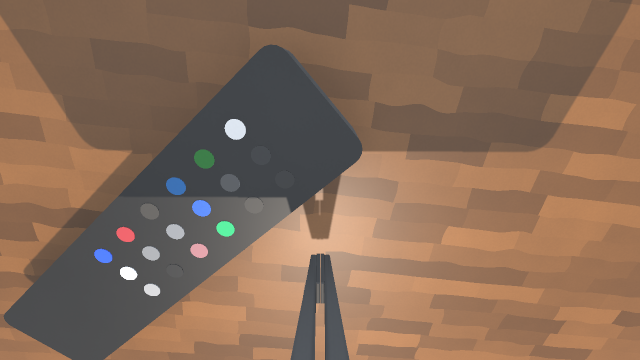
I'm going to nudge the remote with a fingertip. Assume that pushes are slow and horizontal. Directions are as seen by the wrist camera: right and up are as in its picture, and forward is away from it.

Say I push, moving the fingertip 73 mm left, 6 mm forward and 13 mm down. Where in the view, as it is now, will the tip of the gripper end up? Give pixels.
[162, 286]

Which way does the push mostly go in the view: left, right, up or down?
left

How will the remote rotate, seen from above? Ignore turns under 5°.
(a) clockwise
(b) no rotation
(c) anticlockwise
a
